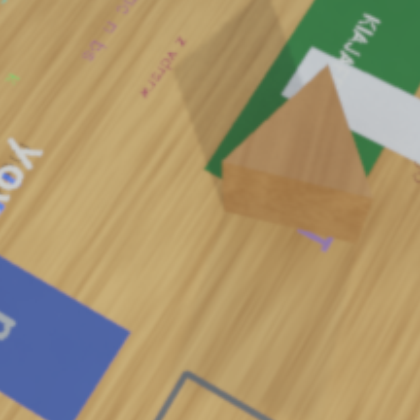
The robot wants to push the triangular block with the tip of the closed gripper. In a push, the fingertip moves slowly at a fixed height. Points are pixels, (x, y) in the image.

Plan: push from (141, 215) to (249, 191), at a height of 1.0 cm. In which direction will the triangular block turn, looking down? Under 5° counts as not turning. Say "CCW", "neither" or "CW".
neither
